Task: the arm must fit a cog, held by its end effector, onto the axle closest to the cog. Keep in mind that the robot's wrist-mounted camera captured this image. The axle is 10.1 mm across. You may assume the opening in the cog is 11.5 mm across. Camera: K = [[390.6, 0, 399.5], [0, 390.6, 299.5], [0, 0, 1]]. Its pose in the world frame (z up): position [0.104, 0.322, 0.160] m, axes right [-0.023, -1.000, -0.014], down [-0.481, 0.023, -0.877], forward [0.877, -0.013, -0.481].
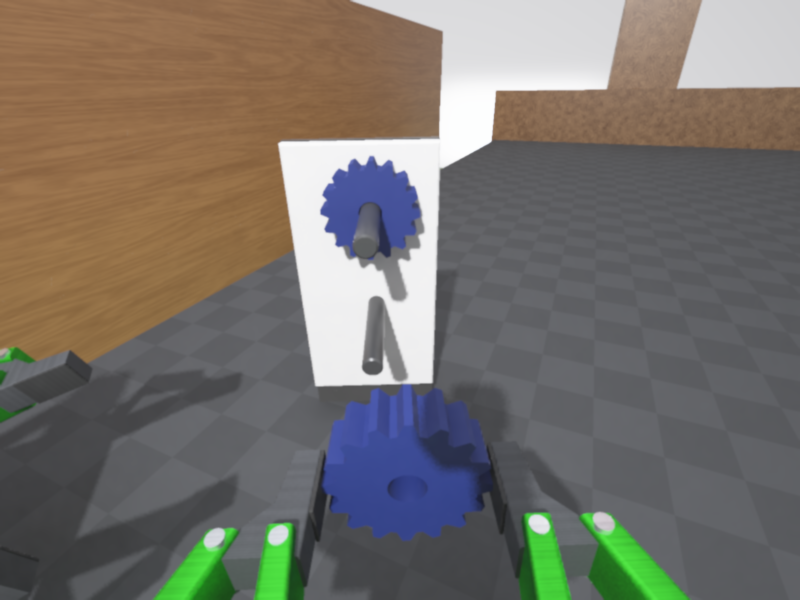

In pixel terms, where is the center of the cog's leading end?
(405, 444)
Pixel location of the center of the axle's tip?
(372, 368)
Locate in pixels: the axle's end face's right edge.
(381, 368)
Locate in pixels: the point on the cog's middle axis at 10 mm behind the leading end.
(406, 470)
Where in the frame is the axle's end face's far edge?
(372, 375)
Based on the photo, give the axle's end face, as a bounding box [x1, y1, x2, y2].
[363, 360, 381, 375]
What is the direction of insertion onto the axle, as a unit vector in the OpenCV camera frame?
[-0.02, -0.48, 0.88]
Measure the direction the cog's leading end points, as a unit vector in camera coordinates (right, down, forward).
[-0.01, -0.46, 0.89]
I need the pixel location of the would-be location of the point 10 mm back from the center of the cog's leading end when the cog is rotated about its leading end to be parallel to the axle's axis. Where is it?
(407, 470)
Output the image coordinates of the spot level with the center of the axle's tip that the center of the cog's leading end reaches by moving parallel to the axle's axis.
(401, 346)
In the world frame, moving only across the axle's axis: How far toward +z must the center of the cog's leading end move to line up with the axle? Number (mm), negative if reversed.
-11.8
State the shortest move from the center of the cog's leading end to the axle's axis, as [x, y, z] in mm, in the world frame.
[0.0, 13.4, -11.8]
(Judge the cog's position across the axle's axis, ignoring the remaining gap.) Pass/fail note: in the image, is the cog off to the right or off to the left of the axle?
Off to the right
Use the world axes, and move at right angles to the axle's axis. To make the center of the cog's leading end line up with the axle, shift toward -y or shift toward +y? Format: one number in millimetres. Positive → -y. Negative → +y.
-13.4
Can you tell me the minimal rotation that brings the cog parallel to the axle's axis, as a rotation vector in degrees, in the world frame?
[0, -1, 0]
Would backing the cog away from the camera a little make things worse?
No
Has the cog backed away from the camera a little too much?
No
